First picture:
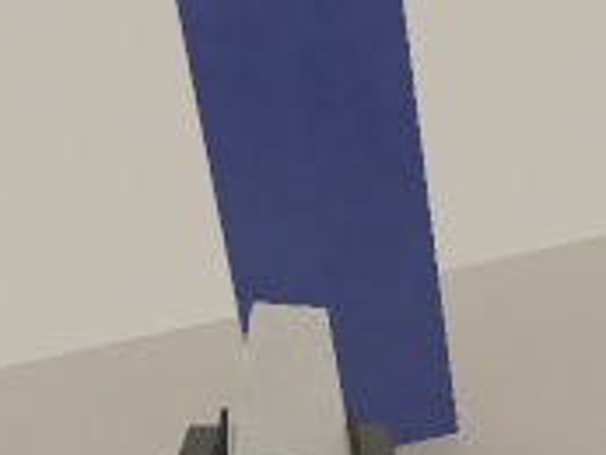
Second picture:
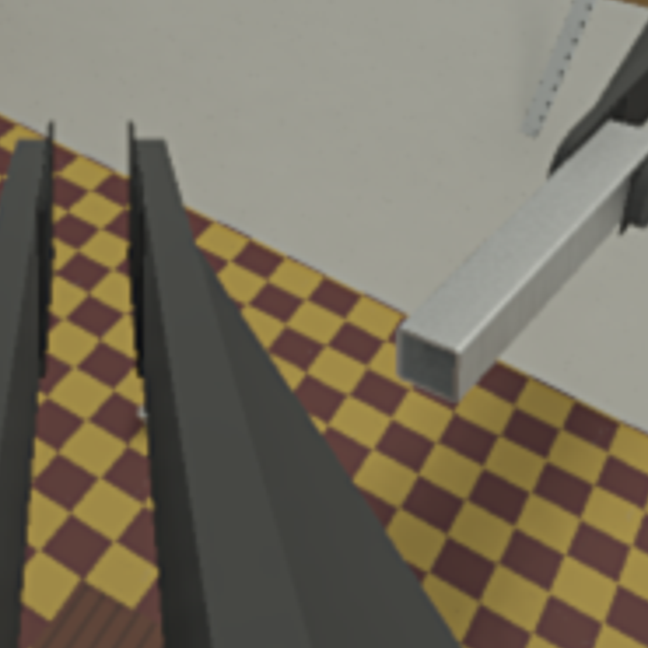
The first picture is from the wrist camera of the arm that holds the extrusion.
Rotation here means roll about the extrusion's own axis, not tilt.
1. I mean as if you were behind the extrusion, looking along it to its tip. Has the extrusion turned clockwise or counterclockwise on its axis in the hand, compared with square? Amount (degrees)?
clockwise, 5°
